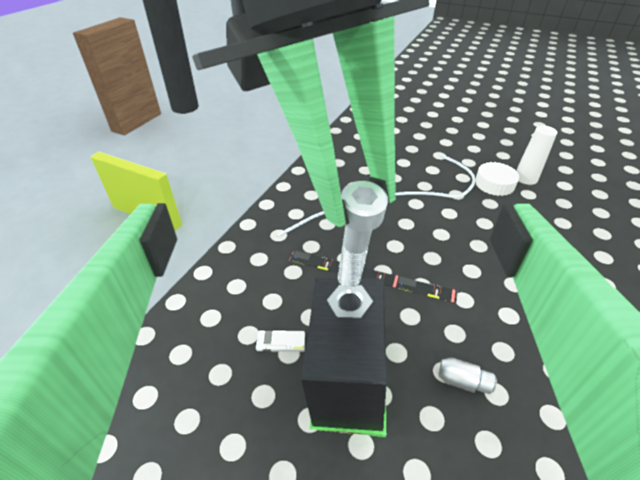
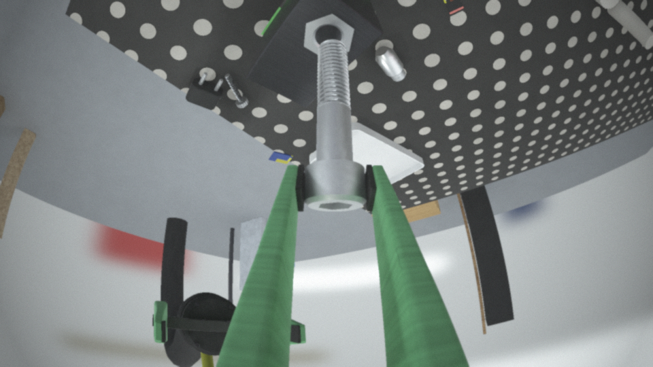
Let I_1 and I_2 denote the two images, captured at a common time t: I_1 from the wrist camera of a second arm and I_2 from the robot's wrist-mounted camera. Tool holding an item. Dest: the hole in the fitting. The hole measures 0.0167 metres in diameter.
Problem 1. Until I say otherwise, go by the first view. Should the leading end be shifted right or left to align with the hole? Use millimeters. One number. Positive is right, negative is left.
-0.2
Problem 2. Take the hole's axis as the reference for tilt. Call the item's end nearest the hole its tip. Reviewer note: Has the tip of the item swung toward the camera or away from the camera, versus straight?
The tip has swung 11° away from the camera.
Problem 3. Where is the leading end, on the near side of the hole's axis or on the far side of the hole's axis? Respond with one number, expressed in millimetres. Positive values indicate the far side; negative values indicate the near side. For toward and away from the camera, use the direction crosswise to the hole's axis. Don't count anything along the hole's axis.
3.5
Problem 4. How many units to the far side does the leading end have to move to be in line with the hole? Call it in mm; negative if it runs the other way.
-3.5
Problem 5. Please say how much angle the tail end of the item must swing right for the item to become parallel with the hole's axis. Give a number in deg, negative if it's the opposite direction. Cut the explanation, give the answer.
-7
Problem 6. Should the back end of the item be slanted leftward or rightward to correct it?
It should be slanted leftward.
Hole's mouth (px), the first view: [349, 300]
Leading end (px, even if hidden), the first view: [349, 279]
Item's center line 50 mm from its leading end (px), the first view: [357, 237]
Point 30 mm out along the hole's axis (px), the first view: [348, 273]
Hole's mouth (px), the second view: [328, 37]
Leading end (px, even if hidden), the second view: [332, 48]
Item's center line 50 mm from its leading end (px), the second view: [334, 125]
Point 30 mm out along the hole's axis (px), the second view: [328, 62]
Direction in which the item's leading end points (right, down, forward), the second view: [0.00, -0.95, 0.30]
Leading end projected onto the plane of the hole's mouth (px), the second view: [331, 33]
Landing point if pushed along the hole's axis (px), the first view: [349, 296]
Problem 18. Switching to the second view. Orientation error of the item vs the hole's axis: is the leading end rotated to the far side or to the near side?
Near side
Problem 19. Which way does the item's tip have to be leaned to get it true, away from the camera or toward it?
Away
